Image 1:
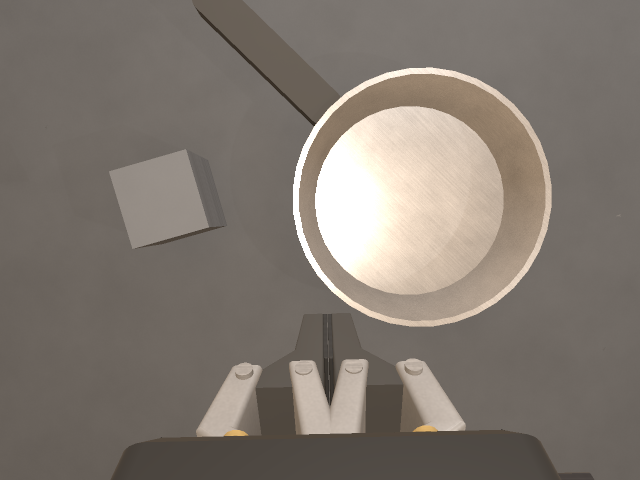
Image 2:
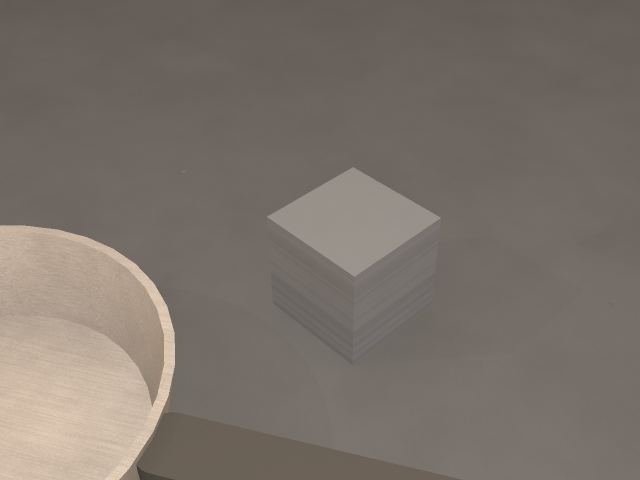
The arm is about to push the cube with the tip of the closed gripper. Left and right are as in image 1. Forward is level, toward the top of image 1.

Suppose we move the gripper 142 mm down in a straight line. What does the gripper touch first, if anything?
The pan
